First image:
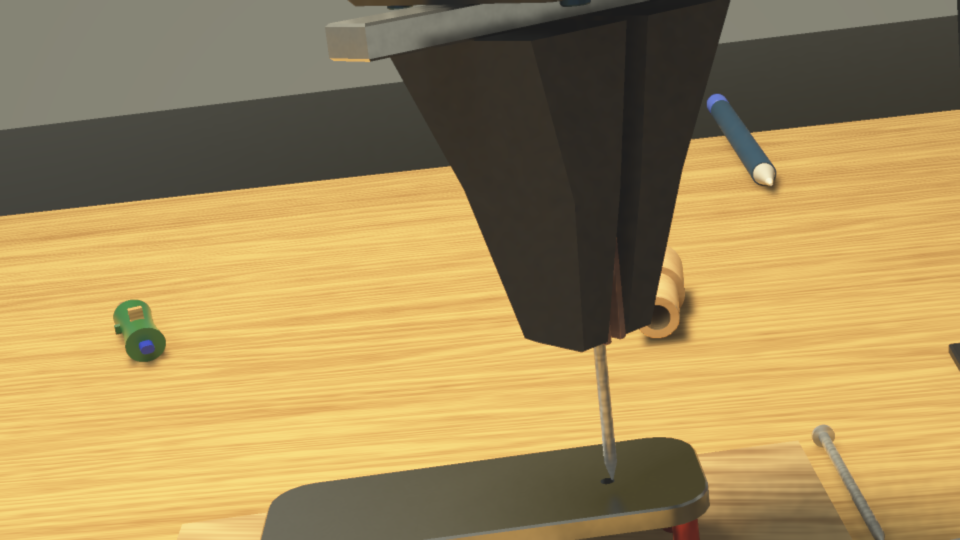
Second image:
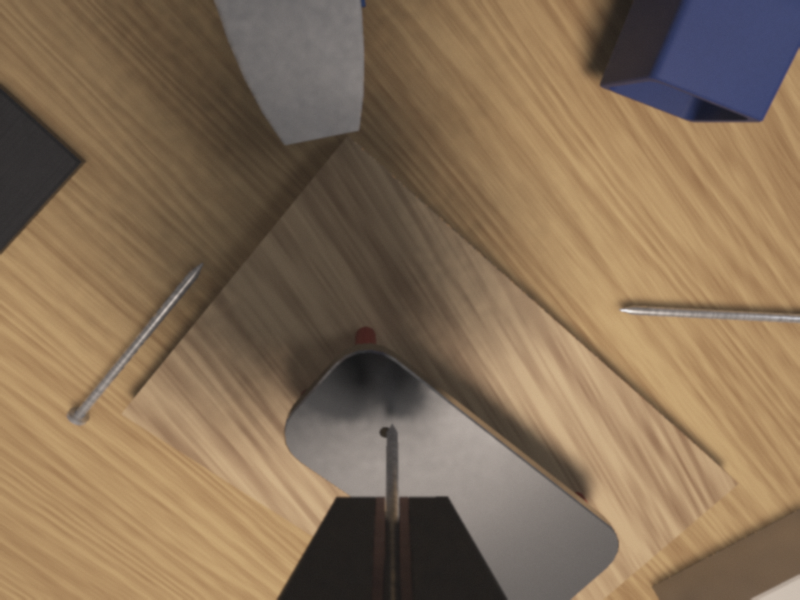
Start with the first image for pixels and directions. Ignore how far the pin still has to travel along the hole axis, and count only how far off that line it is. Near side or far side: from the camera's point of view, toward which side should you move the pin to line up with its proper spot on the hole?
Far side
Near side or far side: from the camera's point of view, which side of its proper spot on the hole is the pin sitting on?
Near side
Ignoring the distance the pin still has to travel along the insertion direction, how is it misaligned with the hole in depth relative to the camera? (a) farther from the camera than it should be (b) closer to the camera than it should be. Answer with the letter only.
b
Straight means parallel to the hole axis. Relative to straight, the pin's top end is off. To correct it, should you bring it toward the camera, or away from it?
toward
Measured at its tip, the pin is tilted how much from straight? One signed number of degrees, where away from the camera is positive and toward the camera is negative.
-3°
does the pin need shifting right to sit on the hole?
no
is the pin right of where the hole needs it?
yes
